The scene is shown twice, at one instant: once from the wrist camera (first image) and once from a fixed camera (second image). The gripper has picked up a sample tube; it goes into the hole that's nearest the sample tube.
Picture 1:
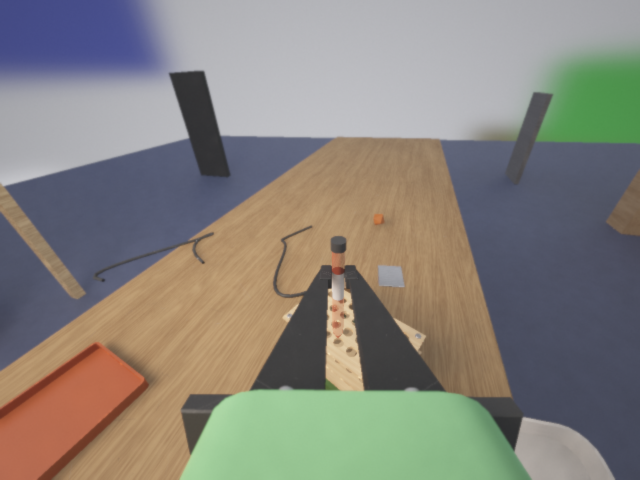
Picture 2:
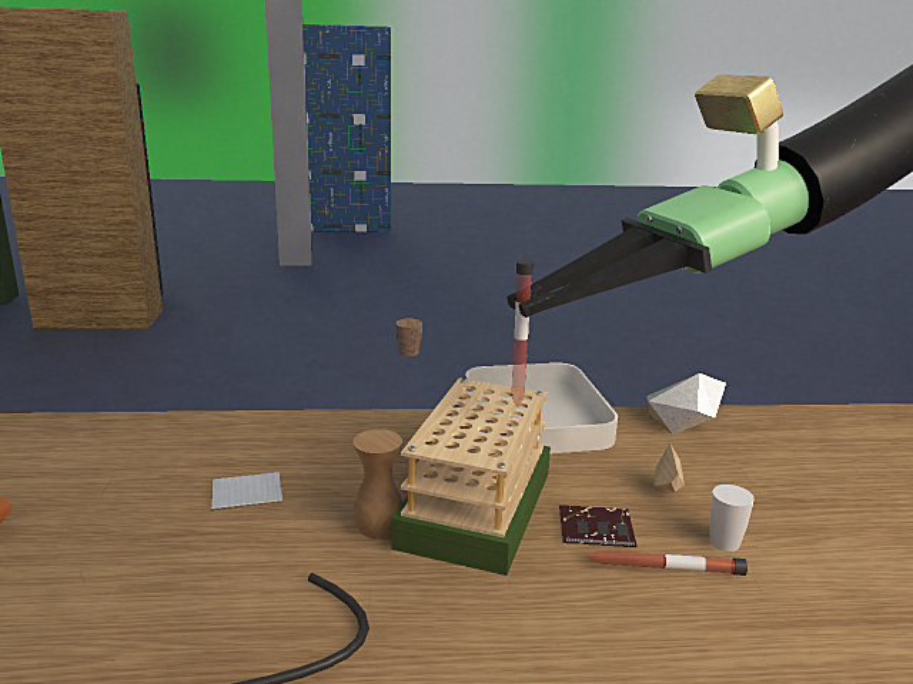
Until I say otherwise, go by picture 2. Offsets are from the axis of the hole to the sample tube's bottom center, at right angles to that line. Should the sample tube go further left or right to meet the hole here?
left
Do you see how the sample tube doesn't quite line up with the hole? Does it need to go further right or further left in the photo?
It needs to go further left.
